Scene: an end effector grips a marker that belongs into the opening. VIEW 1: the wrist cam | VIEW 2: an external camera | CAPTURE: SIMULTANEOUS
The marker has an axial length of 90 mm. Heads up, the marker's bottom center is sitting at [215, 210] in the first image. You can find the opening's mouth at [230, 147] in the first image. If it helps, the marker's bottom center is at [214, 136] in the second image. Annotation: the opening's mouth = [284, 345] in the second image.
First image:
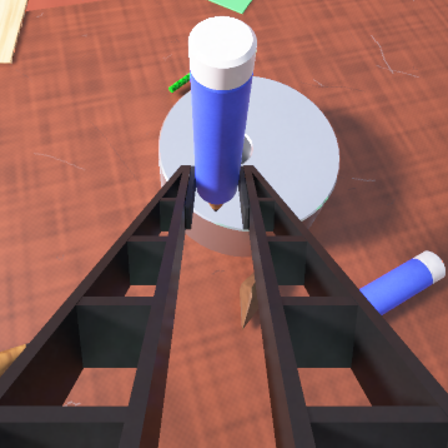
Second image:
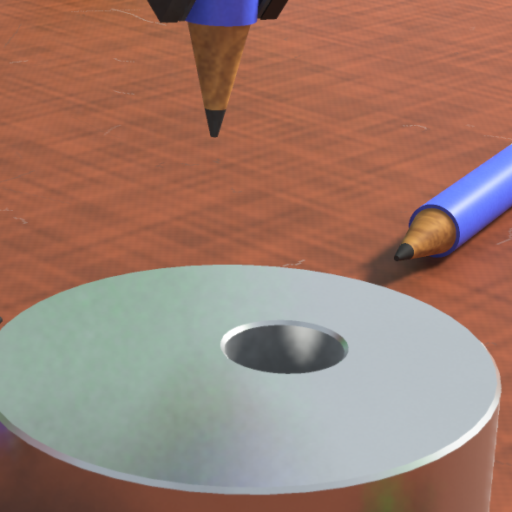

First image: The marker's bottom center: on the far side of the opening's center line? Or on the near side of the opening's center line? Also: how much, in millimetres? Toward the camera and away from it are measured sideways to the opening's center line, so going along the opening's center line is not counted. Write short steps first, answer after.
The first image: bottom at [215, 210], opening at [230, 147]
The second image: bottom at [214, 136], opening at [284, 345]
Let g be the gap along the axis, d the offset away from the first image's camera, and s the offset to the right in the first image
s ≈ -1.5 mm
In the first image it looks -24.0 mm out along the axis: 0.54 g + 0.84 d + 0.01 s = -24.0
In the second image it looks 38.6 mm out along the axis: 0.91 g - 0.39 d - 0.15 s = 38.6
Solving: g = 23.5 mm, d = -43.6 mm
Answer: 43.6 mm to the near side

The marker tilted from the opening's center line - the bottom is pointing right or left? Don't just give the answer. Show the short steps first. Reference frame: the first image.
Bottom at [215, 210]
50 mm back along its center line: [218, 141]
If it were straight, that would be at [227, 136]
The difference has a component of 7.6 px left
At about 3.6 px/mm, that's 7.6 / 3.6 = 2.1 mm
Its top leans asin(2.1 / 50) = 2° that way, so its bottom points right
Answer: Right

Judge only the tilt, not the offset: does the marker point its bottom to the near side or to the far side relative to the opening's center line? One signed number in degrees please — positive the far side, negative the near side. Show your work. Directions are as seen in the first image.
Bottom at [215, 210]
50 mm back along its center line: [218, 141]
If it were straight, that would be at [227, 136]
The difference has a component of 6.5 px to the near side
At about 3.02 px/mm, that's 6.5 / 3.02 = 2.2 mm
Its top leans asin(2.2 / 50) = 3° that way, so its bottom points to the far side
Answer: 3
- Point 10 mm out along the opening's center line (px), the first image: [232, 135]
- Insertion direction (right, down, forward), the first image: [-0.07, 0.53, 0.85]
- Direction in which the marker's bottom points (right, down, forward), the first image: [-0.02, 0.50, 0.87]
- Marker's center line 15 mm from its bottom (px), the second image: [217, 56]
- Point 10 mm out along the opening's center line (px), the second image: [286, 291]
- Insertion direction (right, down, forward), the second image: [-0.02, 0.91, 0.41]
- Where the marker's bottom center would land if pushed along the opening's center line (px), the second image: [212, 254]
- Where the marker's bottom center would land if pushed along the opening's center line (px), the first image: [212, 233]

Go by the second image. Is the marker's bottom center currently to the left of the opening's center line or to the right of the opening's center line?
Left

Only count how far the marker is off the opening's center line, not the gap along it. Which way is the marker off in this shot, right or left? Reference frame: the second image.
It's off to the left.
